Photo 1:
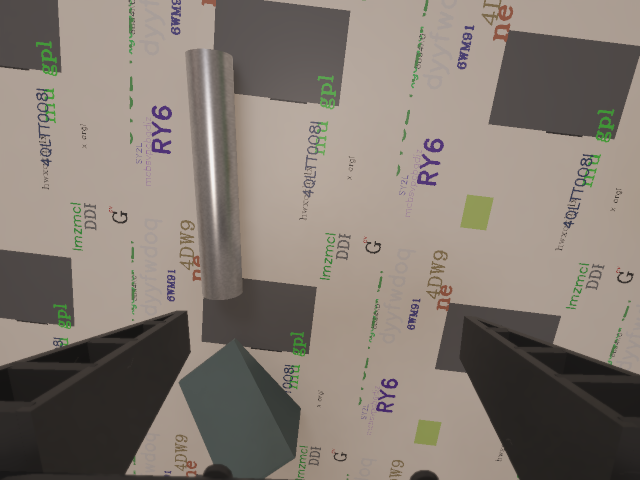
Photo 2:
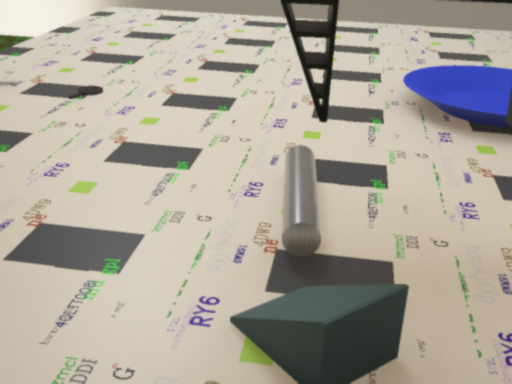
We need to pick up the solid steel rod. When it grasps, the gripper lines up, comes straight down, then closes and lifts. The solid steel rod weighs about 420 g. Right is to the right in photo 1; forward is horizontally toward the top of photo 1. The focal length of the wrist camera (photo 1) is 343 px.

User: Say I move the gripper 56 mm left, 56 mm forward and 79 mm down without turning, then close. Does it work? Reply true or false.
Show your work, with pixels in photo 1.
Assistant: Open fingertips: [138, 173] and [318, 175]
Their height above the table: 5 mm
Way in: clear.
The fingers overlap it by 18 mm from their tips.
Width at the pads: 23 mm
Once gripped, the pads press on it head-on.
Weight: about 420 g
Center of mass: [216, 183], 5 mm horizontally from the middle of where it's gripped
The pads can hold that.
Answer: true

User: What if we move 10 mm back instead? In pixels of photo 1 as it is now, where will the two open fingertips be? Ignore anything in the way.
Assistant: [191, 356] and [459, 362]

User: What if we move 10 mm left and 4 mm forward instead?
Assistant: [160, 321] and [434, 326]

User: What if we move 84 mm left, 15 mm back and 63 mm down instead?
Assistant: [90, 300] and [268, 303]

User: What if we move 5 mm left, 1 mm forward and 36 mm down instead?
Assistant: [208, 293] and [422, 297]
